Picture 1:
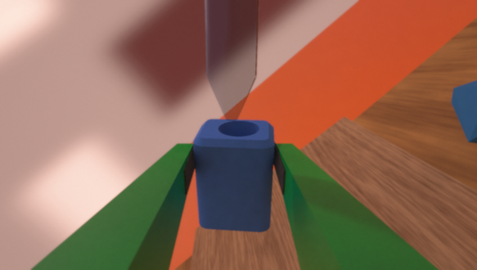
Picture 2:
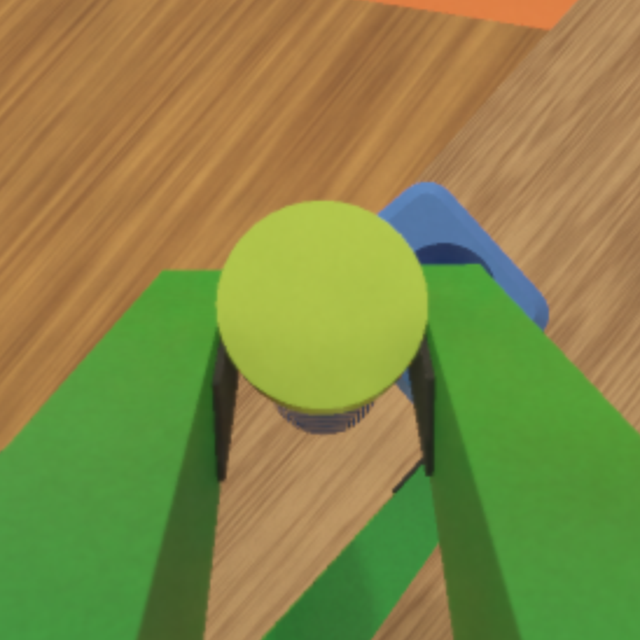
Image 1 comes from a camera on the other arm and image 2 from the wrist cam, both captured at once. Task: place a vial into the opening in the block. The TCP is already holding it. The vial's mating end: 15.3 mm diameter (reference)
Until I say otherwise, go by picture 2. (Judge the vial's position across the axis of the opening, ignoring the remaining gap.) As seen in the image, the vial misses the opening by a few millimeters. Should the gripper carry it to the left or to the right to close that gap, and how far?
To the right, 18.1 mm

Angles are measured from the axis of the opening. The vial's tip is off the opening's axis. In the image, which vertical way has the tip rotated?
Down

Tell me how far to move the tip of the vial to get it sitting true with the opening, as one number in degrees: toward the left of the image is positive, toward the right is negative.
-4°

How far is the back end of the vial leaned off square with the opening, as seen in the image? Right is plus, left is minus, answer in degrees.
4°

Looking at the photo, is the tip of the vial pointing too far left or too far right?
It's pointing too far left.

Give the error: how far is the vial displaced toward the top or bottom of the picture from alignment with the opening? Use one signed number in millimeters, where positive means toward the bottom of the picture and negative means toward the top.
+15.4 mm

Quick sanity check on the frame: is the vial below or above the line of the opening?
Below

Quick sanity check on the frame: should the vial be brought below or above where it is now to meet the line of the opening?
Above
